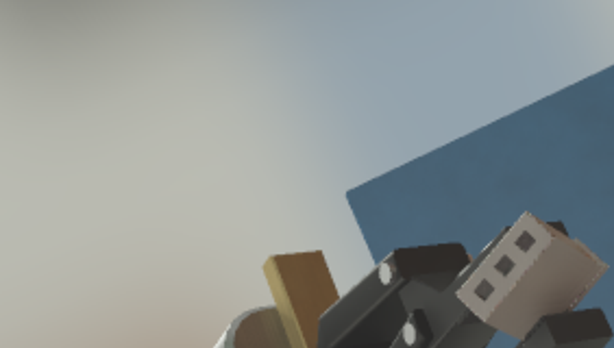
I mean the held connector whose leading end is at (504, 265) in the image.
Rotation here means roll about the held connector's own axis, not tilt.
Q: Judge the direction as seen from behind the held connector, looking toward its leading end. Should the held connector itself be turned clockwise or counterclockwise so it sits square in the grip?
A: counterclockwise
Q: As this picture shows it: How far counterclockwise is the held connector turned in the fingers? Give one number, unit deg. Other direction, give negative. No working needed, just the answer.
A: 21
